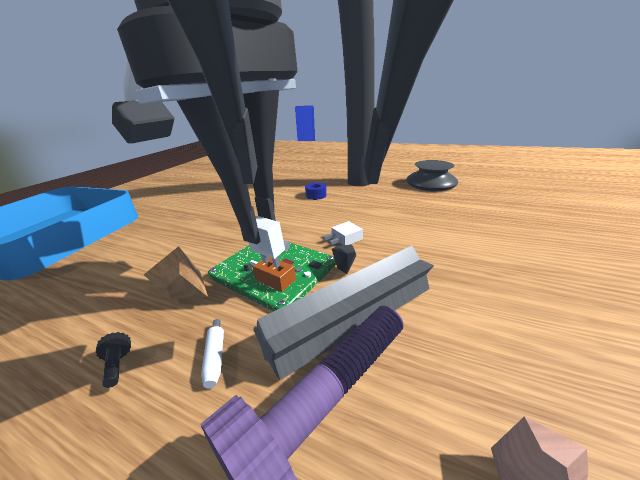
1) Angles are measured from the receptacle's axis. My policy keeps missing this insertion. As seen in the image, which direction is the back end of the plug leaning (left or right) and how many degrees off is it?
Left, 4 degrees
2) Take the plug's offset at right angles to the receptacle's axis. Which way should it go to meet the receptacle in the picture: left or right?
Right
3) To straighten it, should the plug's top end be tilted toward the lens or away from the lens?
Away from the lens, 4 degrees.
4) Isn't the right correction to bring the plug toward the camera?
No
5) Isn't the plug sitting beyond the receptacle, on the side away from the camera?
No
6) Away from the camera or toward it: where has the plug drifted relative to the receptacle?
Toward it
